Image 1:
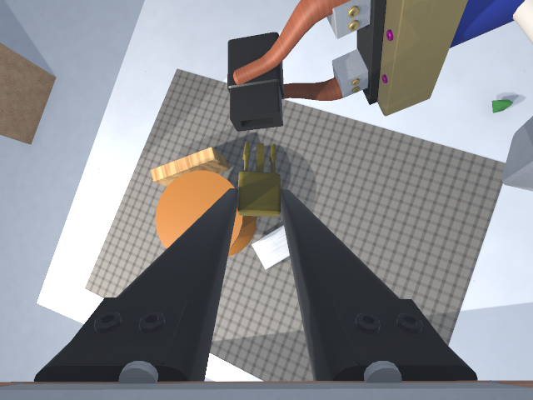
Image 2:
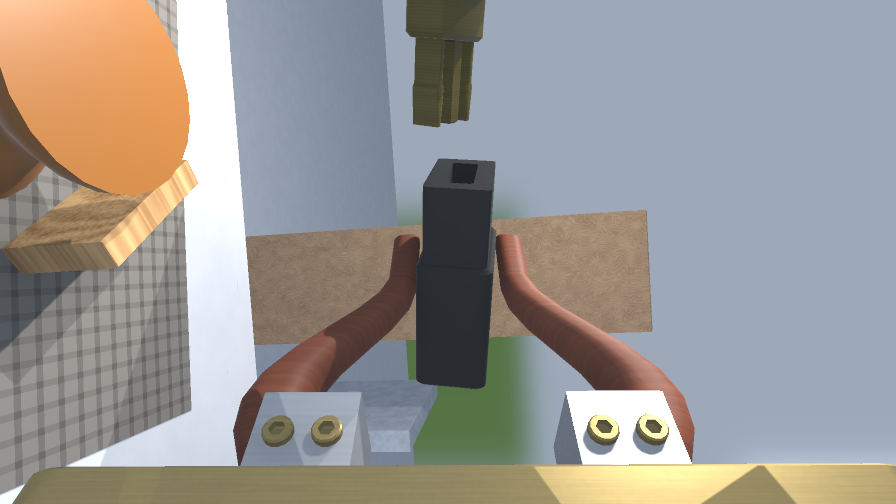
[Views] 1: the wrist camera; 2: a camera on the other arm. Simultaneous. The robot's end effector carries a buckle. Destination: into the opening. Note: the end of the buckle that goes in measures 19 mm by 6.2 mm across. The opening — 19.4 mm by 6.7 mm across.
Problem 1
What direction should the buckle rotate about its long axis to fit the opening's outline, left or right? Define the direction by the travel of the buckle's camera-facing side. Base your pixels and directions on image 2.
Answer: right
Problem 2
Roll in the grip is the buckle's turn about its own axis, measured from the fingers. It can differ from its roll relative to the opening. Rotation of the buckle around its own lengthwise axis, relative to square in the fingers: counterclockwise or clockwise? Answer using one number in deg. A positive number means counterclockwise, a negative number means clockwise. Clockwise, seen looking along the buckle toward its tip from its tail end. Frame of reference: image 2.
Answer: -8
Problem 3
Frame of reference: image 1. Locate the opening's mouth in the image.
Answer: x=257, y=122
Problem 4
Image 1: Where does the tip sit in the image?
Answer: x=259, y=145
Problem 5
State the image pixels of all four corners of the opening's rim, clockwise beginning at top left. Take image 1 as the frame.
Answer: x=239, y=121, x=272, y=117, x=274, y=123, x=242, y=127
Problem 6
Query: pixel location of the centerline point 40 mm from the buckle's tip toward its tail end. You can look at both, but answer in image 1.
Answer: x=258, y=212
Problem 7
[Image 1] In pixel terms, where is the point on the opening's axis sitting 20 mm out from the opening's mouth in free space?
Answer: x=257, y=154
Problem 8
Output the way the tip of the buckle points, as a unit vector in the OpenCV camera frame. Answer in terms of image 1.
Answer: [0.01, -0.95, 0.30]
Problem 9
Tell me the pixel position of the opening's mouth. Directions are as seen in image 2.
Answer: x=462, y=172
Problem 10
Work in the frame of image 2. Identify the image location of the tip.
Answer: x=442, y=122
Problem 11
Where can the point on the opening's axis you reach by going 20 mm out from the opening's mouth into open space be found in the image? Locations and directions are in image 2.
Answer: x=465, y=86
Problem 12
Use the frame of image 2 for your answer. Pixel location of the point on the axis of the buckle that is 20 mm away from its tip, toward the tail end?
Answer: x=446, y=29
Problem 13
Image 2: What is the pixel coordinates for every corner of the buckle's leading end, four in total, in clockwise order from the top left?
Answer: x=412, y=124, x=446, y=117, x=469, y=120, x=436, y=127
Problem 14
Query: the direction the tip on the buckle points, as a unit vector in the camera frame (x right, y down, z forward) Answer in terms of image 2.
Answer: [-0.06, 0.93, 0.37]
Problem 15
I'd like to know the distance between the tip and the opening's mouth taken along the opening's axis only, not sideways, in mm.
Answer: 11.9 mm
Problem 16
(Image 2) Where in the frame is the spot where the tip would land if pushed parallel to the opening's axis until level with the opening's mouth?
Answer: x=441, y=171
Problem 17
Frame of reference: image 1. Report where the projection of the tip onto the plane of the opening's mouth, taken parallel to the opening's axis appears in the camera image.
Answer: x=259, y=126
